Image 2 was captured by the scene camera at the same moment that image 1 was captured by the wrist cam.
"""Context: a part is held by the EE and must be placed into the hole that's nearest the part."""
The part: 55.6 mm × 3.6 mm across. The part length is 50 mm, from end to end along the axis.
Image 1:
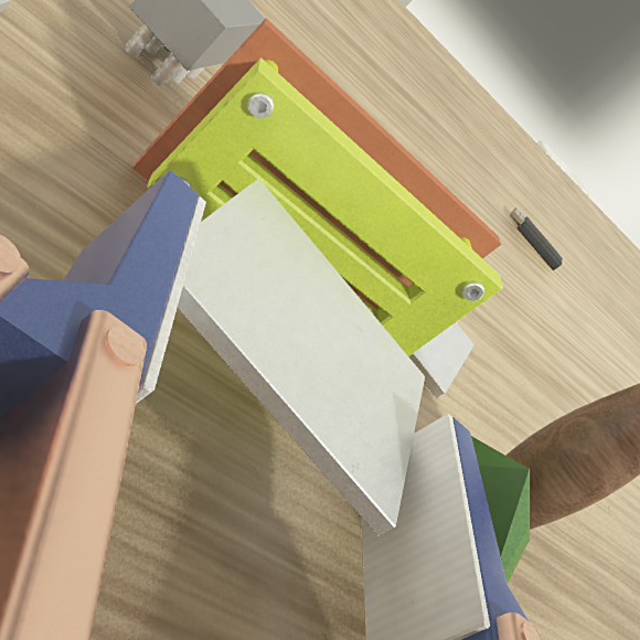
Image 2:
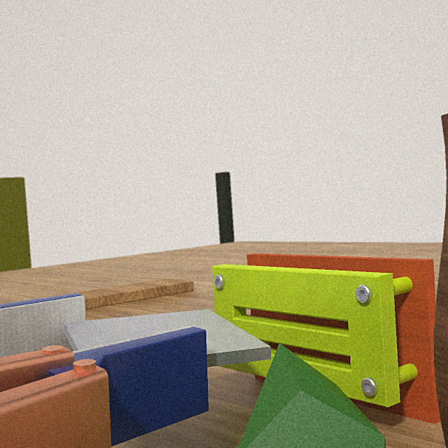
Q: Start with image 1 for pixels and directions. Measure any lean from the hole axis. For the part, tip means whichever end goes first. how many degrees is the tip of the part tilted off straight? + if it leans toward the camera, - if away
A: -15.1°
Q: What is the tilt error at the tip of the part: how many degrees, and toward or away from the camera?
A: 15.1° away from the camera
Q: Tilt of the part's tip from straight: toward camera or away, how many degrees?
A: Away, 15.1°
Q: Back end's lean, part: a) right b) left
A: b
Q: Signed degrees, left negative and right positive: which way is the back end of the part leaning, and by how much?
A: -11.7°
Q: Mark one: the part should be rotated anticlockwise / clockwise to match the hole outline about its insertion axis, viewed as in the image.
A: anticlockwise
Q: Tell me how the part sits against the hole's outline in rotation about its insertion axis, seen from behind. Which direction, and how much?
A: Clockwise, 3.6 degrees
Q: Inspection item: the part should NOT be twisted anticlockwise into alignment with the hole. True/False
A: False
